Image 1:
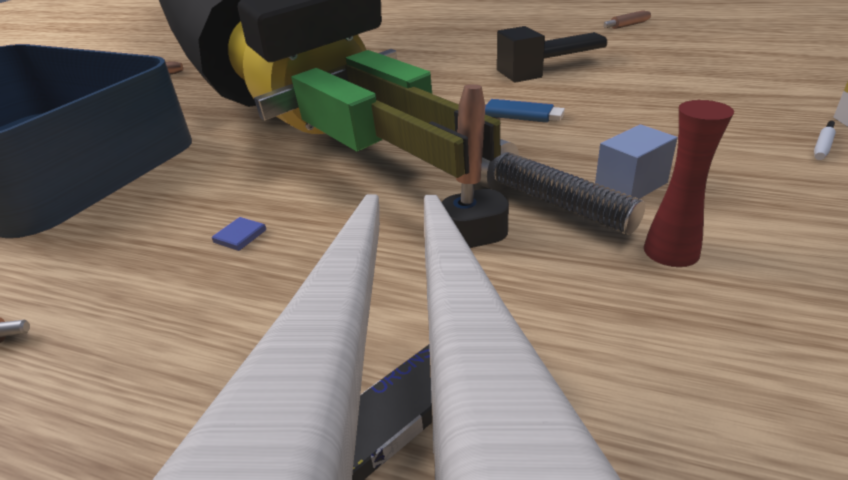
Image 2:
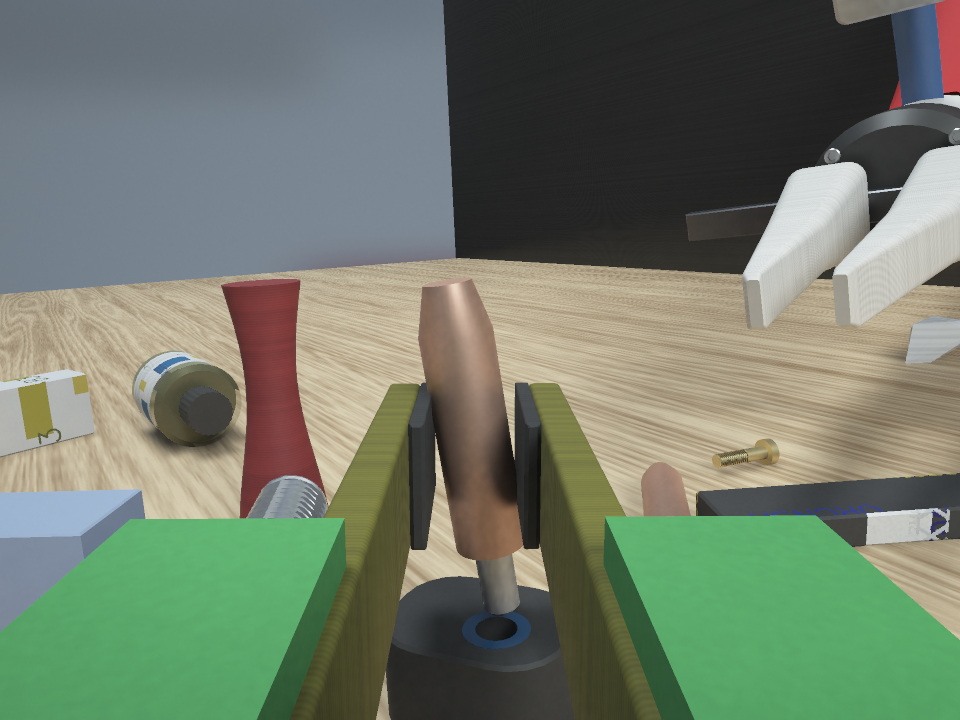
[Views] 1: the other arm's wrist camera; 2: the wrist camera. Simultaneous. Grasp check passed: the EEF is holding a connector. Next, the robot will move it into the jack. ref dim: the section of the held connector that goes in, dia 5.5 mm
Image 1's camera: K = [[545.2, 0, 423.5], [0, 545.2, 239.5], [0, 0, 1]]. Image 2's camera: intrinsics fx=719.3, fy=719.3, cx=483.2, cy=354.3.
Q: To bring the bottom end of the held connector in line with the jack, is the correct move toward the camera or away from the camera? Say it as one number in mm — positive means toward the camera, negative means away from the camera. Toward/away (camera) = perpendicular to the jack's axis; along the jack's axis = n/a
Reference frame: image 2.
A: 3

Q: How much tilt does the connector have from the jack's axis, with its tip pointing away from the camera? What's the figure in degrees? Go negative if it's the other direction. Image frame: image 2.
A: 1

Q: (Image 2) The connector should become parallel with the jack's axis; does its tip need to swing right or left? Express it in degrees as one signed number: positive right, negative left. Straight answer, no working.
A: -7

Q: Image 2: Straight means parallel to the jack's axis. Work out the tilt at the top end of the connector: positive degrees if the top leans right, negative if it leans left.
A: -7°

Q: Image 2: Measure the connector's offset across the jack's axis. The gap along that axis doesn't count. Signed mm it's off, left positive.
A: -1 mm
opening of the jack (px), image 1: x=464, y=202
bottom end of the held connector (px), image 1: x=467, y=202
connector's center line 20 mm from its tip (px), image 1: x=469, y=159
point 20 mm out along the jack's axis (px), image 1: x=463, y=161
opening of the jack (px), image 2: x=496, y=628
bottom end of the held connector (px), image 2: x=502, y=608
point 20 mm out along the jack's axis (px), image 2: x=490, y=500
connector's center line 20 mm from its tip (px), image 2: x=481, y=485
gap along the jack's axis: 2 mm
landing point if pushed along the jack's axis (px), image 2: x=503, y=618
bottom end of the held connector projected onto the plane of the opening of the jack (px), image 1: x=467, y=205

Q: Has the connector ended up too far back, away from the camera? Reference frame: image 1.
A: No

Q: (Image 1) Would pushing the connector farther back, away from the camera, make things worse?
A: No

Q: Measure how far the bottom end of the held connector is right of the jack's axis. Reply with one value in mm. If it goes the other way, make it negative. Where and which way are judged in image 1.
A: 1
